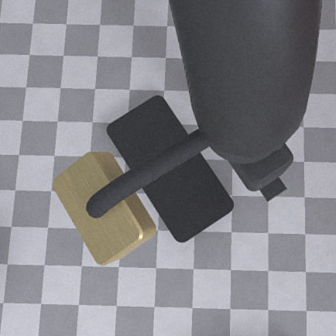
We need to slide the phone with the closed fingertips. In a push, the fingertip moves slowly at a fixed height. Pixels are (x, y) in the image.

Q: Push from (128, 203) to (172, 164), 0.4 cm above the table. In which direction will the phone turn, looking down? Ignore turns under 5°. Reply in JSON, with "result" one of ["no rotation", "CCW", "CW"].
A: {"result": "no rotation"}
